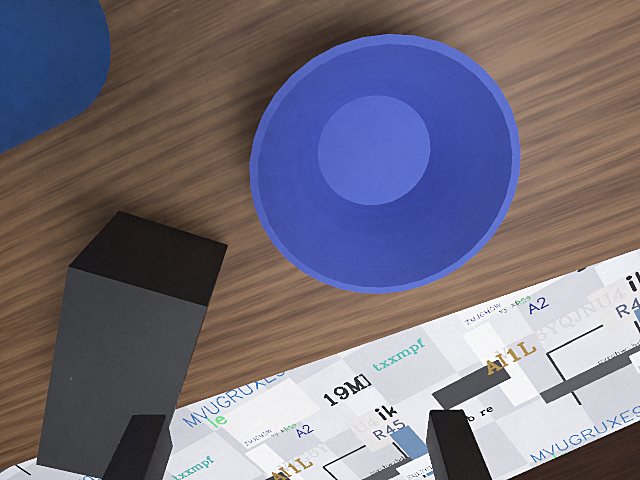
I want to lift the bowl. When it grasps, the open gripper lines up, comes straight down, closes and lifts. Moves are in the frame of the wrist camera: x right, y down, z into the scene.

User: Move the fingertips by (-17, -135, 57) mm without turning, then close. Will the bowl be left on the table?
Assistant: Yes

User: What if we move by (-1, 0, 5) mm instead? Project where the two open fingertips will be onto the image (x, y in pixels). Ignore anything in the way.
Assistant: (169, 425) and (419, 421)
